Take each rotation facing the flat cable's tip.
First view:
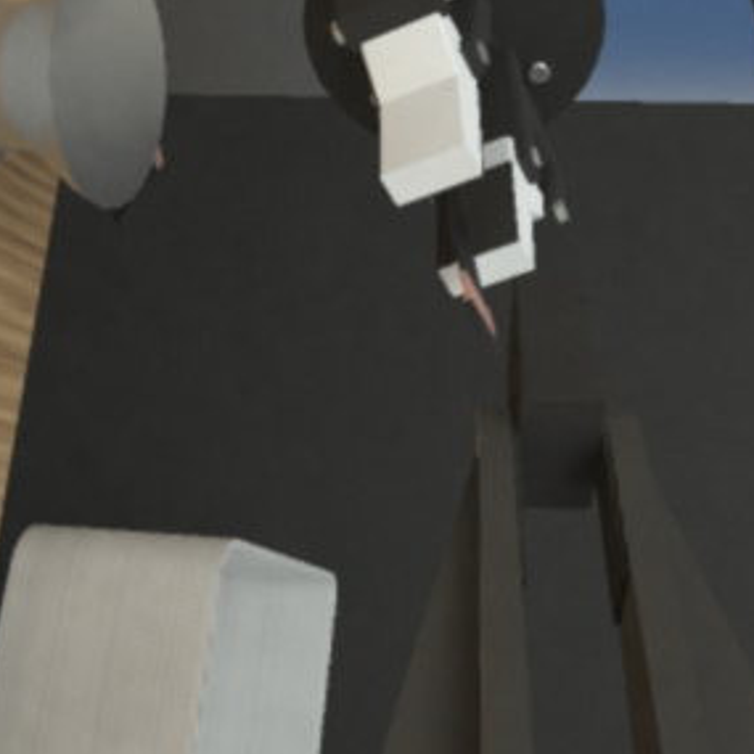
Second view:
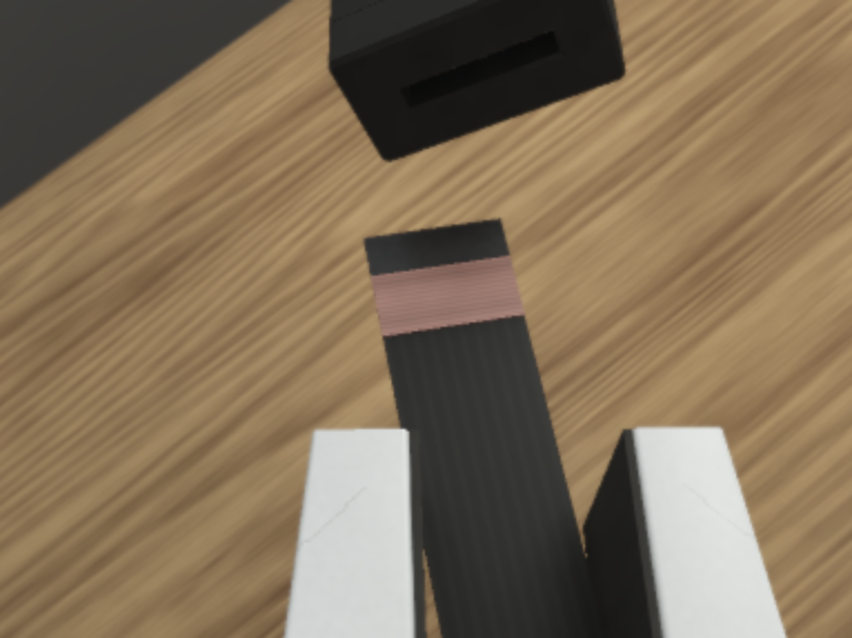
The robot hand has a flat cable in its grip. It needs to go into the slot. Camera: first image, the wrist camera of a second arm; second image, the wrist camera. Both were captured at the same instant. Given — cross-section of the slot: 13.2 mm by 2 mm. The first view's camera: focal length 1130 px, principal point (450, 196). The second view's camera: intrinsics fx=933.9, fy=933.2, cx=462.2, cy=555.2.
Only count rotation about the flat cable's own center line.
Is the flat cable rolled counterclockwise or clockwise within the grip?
Clockwise

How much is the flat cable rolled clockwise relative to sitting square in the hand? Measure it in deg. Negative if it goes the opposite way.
2
